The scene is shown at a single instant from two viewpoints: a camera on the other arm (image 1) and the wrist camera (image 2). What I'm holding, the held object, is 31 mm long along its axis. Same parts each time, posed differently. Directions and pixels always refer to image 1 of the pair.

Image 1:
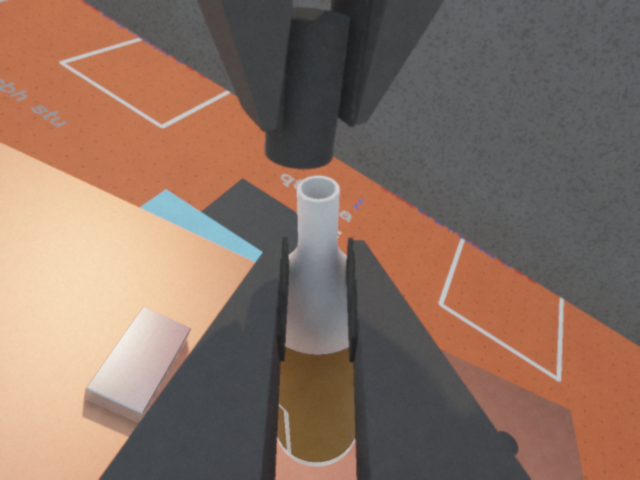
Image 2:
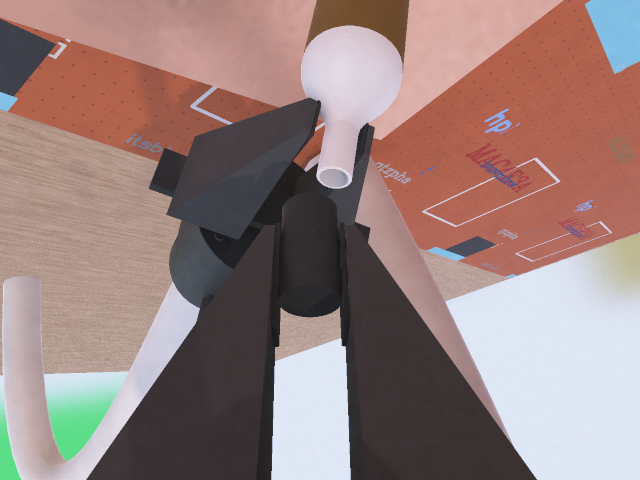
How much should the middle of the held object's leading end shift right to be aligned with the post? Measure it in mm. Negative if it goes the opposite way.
4.7

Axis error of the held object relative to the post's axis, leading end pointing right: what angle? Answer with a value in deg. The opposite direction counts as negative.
-5

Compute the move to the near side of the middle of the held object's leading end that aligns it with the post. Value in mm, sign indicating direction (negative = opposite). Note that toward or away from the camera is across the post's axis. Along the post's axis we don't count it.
-2.9

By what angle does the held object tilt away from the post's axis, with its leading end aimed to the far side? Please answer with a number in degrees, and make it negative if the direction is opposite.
-10

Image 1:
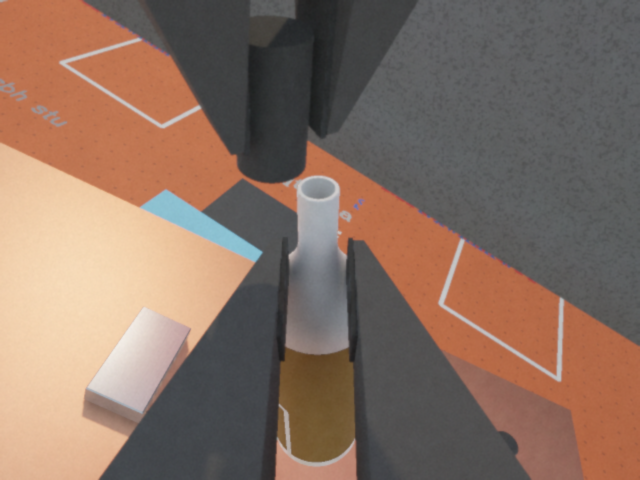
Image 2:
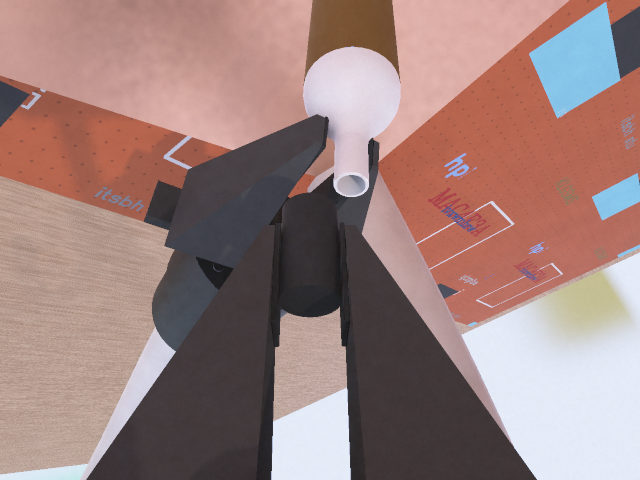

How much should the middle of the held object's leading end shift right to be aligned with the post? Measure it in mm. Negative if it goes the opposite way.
11.1

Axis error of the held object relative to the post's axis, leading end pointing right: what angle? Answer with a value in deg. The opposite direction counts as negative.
-3

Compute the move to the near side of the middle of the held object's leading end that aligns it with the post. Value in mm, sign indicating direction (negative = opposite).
-4.7

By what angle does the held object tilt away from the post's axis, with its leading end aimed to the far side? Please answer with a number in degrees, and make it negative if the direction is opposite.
-1

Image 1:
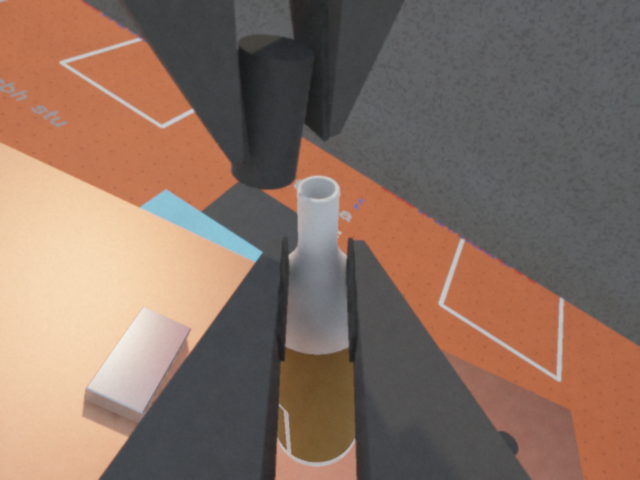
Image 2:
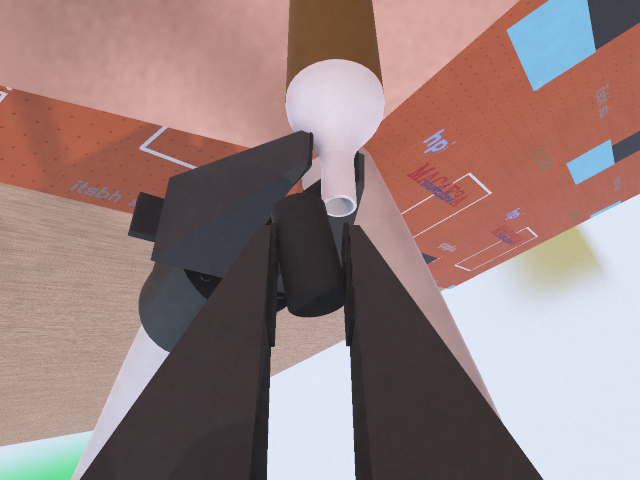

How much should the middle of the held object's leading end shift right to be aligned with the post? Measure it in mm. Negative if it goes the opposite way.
13.5

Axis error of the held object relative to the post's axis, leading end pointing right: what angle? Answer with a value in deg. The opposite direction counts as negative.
-9

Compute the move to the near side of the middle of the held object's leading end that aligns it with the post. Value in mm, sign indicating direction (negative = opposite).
-0.1

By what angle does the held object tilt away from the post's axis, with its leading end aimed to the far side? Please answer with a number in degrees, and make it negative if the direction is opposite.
-6

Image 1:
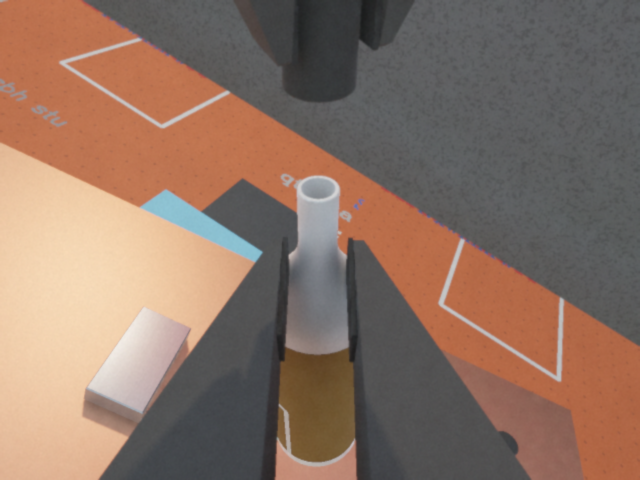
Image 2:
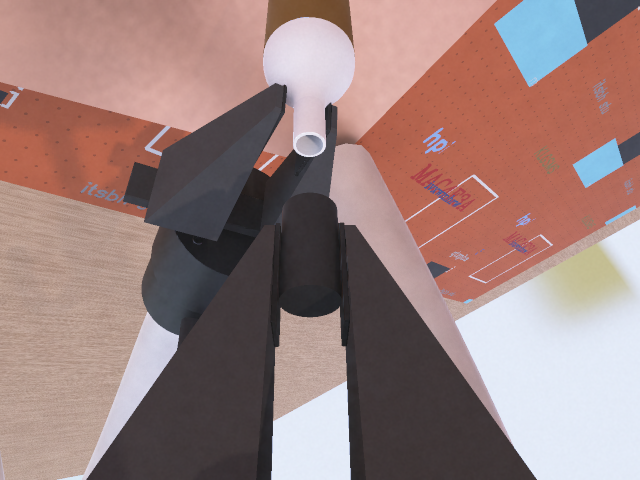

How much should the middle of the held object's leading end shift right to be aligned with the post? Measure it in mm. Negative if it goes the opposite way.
0.0

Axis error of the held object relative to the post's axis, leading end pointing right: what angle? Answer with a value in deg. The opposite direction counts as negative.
0

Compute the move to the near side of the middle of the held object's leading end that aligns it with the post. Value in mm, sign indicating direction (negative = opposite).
0.0

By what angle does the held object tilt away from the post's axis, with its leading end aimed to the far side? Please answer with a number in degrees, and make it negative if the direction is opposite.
0

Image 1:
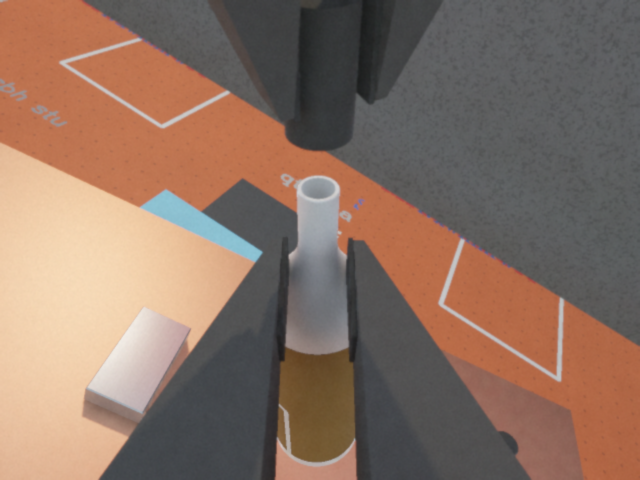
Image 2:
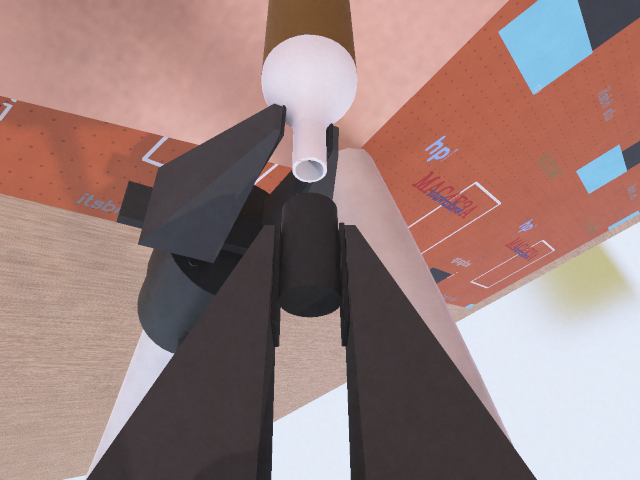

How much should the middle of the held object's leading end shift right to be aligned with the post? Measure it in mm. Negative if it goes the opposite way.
-0.1

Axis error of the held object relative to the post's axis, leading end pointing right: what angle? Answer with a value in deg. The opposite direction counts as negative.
0

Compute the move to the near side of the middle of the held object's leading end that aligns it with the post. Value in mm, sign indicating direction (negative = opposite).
-0.1

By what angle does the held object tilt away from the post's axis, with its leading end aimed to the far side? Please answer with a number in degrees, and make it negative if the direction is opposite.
0
